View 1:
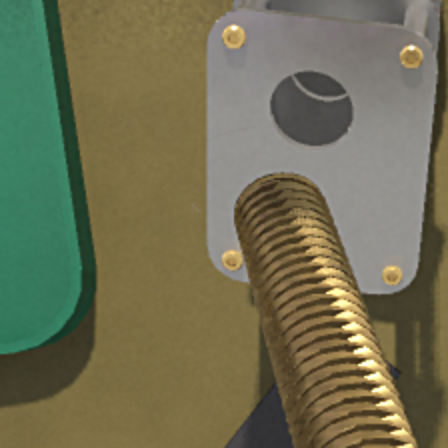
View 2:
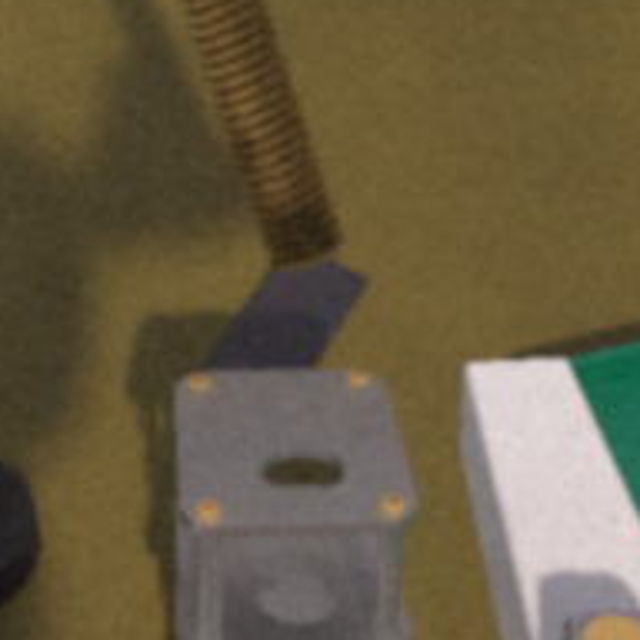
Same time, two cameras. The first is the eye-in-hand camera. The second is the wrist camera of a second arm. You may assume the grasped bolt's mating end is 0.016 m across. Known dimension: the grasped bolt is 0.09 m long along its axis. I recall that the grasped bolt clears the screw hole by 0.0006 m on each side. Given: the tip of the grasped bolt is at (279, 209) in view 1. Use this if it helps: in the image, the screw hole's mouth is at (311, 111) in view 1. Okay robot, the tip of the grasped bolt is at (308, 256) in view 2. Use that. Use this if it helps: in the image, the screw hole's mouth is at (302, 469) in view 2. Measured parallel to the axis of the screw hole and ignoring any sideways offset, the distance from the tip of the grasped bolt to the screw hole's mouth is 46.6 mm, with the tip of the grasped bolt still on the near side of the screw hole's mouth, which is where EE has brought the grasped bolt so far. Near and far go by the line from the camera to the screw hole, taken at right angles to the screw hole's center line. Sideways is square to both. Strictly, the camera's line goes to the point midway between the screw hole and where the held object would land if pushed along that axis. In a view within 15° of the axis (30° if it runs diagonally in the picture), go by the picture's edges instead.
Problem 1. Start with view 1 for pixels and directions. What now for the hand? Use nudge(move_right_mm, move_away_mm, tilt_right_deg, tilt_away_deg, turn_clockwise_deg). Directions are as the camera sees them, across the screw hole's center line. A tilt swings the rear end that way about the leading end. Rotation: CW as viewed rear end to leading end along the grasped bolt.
nudge(0.1, -0.3, -19, -3, 0)
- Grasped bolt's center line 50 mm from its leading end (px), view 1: (344, 411)
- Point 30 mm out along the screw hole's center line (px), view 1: (293, 169)
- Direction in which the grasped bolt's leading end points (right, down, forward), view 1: [-0.32, -0.62, 0.72]
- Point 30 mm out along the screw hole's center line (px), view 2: (305, 335)
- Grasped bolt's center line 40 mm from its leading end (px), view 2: (242, 60)
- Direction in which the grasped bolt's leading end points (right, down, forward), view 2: [0.31, 0.93, 0.20]
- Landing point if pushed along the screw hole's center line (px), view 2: (303, 469)
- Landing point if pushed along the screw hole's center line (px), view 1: (310, 112)
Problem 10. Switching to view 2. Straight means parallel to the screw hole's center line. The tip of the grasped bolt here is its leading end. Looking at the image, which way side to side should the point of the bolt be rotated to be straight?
Left
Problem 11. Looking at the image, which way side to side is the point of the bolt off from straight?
Right
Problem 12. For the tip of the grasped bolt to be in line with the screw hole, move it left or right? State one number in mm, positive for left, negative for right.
+0.1
